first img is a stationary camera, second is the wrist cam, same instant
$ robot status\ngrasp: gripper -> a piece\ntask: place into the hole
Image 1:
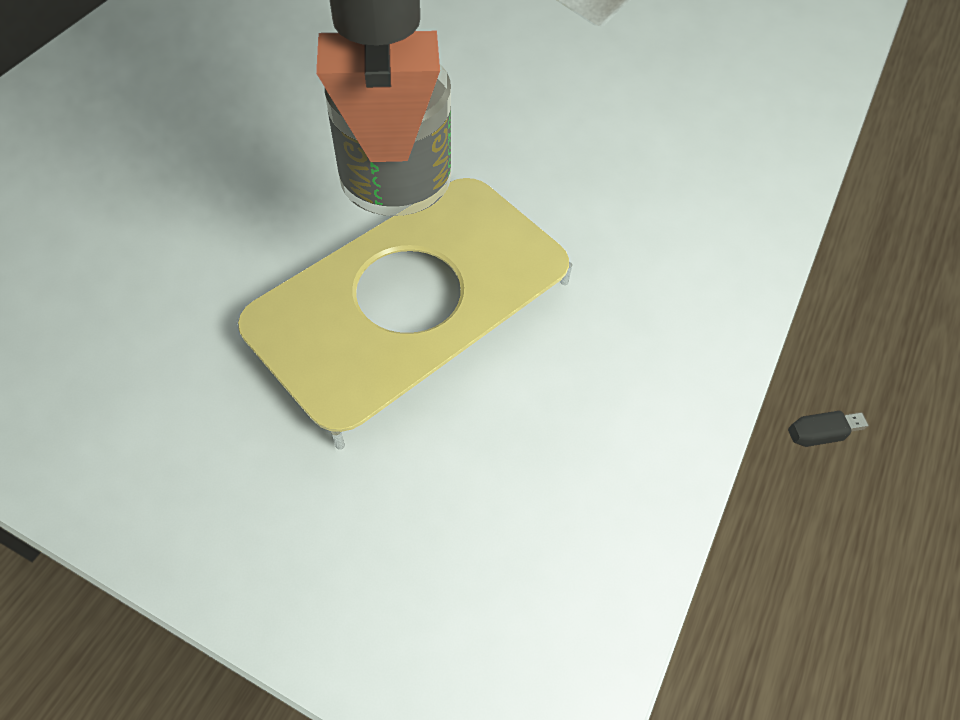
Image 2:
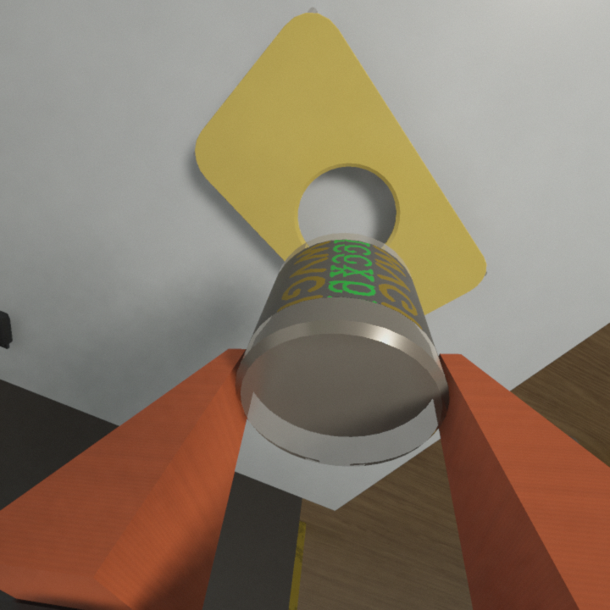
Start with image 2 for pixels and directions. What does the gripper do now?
It's lined up and straight, so slide it straight in.
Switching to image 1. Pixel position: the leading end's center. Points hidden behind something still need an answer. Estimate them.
(395, 177)
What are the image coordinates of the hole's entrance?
(408, 287)
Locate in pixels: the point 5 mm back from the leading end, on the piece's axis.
(395, 170)
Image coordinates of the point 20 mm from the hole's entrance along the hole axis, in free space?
(406, 265)
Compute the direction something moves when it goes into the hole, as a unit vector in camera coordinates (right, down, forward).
[-0.04, 0.53, 0.85]
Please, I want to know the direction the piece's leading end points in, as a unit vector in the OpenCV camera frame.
[-0.04, 0.53, 0.85]
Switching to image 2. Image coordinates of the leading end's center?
(342, 295)
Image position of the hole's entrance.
(345, 219)
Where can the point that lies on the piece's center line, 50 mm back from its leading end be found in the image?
(337, 398)
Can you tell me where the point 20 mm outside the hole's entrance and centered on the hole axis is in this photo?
(345, 231)
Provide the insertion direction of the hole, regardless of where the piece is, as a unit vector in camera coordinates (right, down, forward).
[0.12, -0.55, 0.83]
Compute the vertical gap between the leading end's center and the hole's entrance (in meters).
0.086 m
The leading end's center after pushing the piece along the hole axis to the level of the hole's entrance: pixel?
(345, 223)
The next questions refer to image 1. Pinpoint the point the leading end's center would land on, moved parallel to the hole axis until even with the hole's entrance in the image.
(404, 287)
